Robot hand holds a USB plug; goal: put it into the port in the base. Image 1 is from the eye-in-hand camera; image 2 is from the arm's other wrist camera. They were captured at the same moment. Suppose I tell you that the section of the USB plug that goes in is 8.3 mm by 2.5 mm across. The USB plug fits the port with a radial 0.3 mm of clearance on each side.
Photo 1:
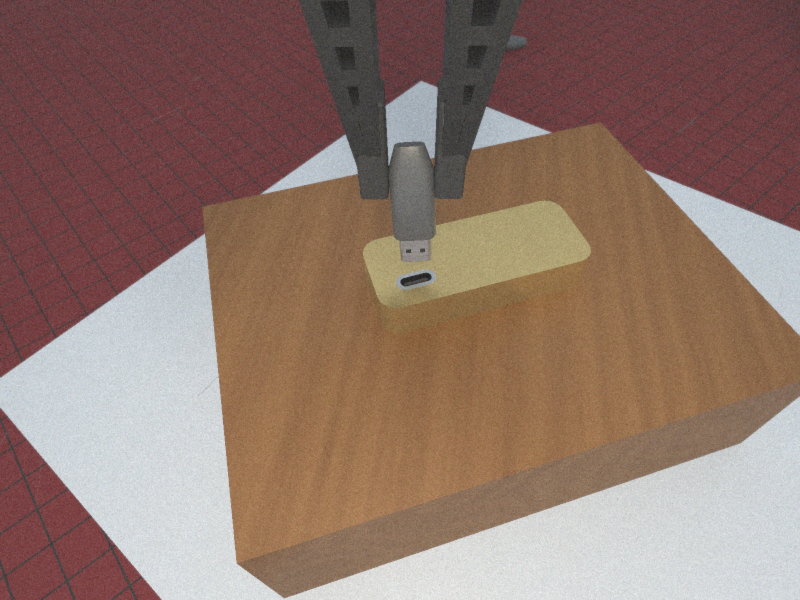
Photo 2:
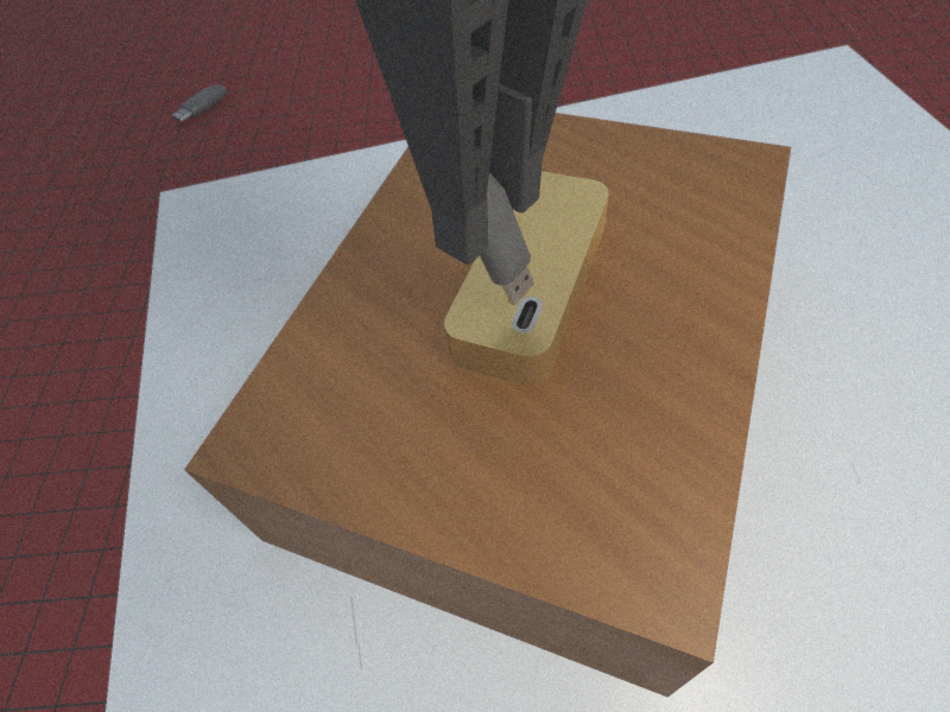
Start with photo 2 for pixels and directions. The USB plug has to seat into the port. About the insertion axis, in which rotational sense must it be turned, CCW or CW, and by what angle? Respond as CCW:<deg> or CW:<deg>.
CCW:17
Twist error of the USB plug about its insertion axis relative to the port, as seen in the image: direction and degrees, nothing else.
clockwise 17°
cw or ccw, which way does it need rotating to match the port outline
ccw
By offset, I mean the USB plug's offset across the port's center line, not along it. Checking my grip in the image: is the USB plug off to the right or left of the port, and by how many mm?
Left, 1.0 mm
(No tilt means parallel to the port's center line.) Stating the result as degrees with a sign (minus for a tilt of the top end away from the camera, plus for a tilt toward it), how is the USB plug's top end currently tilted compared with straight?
-10°
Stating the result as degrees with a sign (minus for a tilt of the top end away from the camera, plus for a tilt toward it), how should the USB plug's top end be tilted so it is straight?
+10°
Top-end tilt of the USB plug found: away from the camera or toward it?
The top end is tilted 10° away from the camera.
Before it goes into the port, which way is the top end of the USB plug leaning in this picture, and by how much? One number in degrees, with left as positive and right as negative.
17°
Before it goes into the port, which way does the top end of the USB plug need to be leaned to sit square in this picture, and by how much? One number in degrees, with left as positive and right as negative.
-17°
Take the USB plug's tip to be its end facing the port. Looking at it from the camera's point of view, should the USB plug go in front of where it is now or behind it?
front
